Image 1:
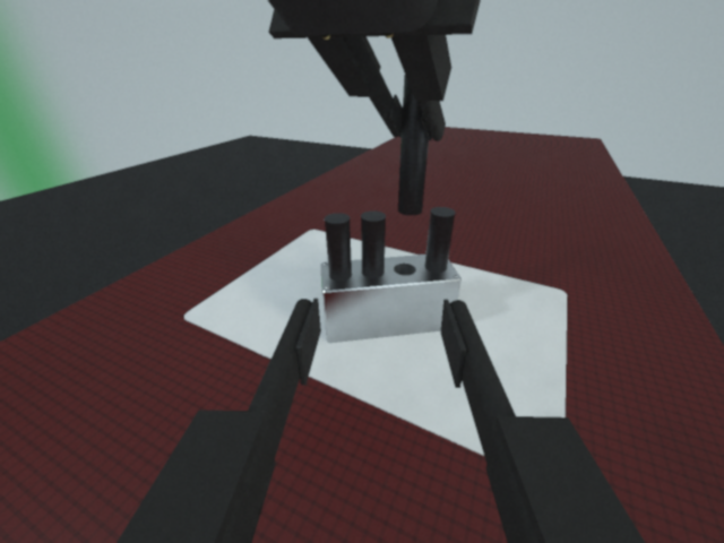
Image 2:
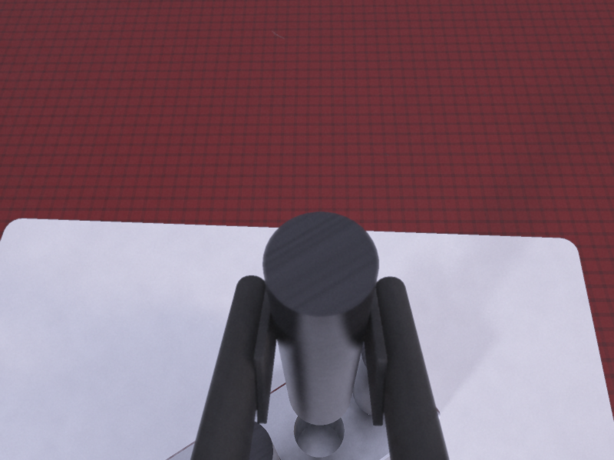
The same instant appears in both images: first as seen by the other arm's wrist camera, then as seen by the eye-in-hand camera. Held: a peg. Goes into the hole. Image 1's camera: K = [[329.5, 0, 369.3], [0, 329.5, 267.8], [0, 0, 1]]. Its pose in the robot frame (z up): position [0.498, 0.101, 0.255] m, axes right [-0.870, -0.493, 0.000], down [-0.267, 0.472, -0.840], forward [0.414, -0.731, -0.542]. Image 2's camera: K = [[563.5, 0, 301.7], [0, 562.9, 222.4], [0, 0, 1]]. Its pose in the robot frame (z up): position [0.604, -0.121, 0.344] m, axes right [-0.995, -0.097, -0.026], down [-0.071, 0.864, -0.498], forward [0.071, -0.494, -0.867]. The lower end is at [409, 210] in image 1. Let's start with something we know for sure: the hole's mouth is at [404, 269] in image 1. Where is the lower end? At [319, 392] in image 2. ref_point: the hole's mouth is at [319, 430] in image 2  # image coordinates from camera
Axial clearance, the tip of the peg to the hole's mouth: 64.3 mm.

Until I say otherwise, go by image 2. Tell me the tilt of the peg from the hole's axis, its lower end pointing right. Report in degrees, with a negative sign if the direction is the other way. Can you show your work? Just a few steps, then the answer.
Lower end at [319, 392]
50 mm back along its center line: [320, 351]
If it were straight, that would be at [320, 351]
The difference has a component of 0.0 px right
At about 3.41 px/mm, that's 0.0 / 3.41 = 0.0 mm
Its rear end leans asin(0.0 / 50) = 0° that way
So: 0

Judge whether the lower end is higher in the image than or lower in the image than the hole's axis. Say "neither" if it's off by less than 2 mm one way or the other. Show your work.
Lower end at [319, 392], hole at [319, 430]
Gap along the axis ≈ 64.3 mm
Pushed straight in, it lands at [319, 424]
Its miss has a component of 5.5 px up in the image
Scale that way ≈ 2.24 px/mm
Offset = 5.5 / 2.24 = 2.5 mm
So: higher
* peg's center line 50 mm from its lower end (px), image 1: [413, 156]
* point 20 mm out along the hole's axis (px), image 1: [405, 252]
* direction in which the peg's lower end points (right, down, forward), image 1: [0.00, 0.84, 0.54]
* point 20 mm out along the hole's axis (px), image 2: [319, 422]
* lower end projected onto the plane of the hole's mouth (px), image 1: [405, 268]

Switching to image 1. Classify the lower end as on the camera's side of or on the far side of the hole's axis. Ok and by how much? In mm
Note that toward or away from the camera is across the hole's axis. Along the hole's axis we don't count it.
far side, 2.2 mm

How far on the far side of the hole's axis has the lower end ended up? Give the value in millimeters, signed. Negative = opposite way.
2.2
